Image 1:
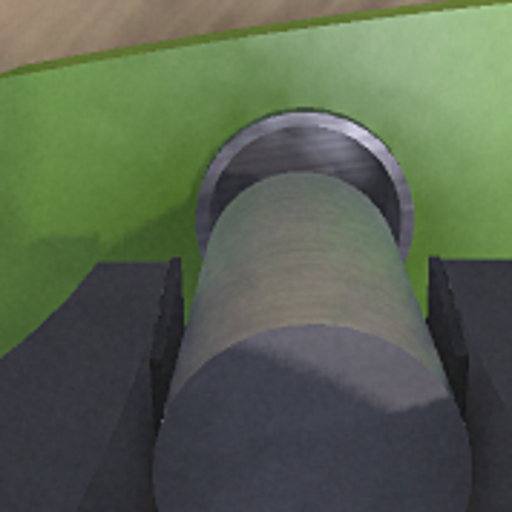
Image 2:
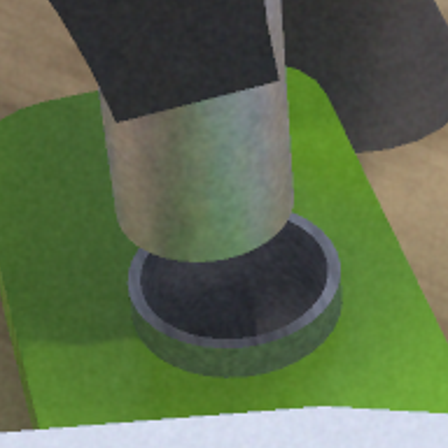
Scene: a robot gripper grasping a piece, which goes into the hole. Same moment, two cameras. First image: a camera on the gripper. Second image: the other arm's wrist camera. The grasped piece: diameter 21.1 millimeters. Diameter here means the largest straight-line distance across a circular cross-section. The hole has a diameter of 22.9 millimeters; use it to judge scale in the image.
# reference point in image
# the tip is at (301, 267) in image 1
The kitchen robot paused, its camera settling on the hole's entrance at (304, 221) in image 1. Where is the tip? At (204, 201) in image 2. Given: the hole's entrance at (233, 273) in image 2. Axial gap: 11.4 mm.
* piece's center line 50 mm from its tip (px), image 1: (310, 443)
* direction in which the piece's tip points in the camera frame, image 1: [-0.01, -0.34, 0.94]
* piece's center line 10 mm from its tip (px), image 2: (197, 136)
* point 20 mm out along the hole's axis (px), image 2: (221, 146)
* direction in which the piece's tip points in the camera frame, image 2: [0.07, 0.76, 0.64]
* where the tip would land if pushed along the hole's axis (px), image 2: (212, 272)
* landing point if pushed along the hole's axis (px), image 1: (300, 243)

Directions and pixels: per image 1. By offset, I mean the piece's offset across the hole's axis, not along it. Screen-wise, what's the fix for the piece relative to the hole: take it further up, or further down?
Take it further up on the screen.

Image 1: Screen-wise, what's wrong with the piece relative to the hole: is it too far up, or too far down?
It's too far down on the screen.

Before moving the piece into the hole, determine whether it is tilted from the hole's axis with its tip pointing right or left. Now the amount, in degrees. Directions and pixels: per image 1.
0 degrees
